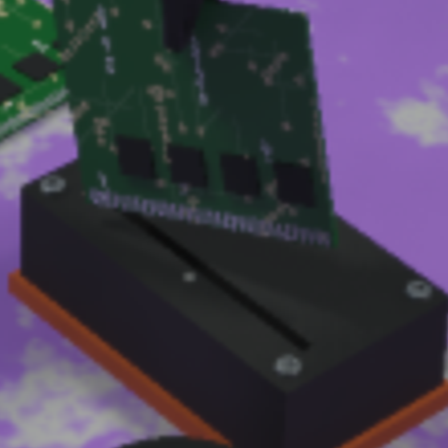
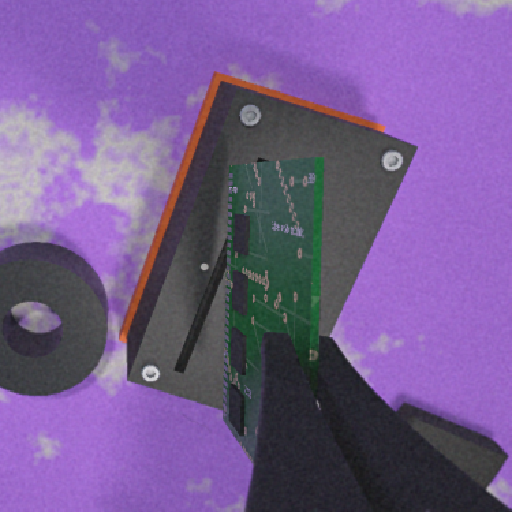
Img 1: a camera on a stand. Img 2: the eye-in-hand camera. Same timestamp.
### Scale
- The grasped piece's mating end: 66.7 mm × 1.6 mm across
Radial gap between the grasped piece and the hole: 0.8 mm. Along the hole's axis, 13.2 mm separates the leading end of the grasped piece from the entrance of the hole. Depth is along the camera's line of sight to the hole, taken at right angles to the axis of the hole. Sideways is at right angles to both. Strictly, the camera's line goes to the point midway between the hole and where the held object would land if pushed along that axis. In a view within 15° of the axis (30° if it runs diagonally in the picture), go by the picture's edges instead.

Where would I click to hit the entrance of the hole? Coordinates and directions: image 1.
(204, 270)
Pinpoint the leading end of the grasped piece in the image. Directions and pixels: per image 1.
(209, 224)
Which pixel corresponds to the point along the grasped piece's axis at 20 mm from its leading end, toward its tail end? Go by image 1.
(197, 144)
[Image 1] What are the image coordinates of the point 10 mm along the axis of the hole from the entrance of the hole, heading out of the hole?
(206, 235)
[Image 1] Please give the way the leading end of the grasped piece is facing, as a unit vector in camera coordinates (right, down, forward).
[0.12, 0.90, 0.41]
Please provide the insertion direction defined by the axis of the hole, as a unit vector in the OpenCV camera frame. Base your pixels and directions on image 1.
[-0.05, 0.81, 0.58]
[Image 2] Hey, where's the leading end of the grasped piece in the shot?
(228, 292)
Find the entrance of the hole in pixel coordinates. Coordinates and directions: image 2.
(219, 271)
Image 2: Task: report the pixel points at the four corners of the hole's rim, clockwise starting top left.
(258, 157), (269, 160), (183, 373), (173, 370)
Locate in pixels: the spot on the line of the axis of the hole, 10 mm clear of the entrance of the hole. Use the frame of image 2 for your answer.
(225, 285)
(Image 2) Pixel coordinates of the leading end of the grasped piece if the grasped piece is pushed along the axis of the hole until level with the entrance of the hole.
(220, 272)
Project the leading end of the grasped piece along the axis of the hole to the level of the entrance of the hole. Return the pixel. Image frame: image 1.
(207, 270)
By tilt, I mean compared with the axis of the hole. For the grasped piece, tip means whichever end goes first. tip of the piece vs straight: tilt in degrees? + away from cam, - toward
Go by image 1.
-11°
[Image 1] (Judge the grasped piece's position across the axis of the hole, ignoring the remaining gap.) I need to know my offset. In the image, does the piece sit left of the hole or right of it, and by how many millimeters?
Right of it, 0.6 mm
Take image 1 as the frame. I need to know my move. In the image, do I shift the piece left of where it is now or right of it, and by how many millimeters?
Left of it, 0.6 mm
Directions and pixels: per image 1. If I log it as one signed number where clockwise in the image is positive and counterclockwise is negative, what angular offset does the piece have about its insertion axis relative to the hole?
-16°
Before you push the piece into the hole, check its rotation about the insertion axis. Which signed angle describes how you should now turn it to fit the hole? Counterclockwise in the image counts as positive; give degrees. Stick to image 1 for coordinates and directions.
-16°
